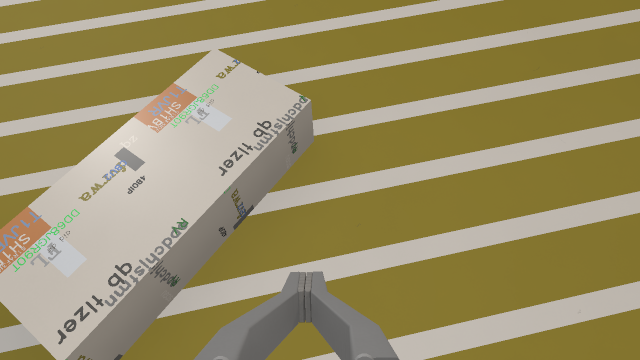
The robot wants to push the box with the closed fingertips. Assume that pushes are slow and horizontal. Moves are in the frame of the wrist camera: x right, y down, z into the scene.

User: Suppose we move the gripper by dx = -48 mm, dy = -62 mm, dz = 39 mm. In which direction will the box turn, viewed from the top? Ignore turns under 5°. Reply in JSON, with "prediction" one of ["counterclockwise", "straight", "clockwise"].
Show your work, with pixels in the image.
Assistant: The push goes from (306, 286) to (210, 138).
In the image, it goes mostly up.
The center of mass is at (166, 191). Projected to the push's height, it's at (157, 178).
The push's line passes right of the center of mass.
Pushing up, right of the center of mass, turns it counterclockwise.
Answer: {"prediction": "counterclockwise"}
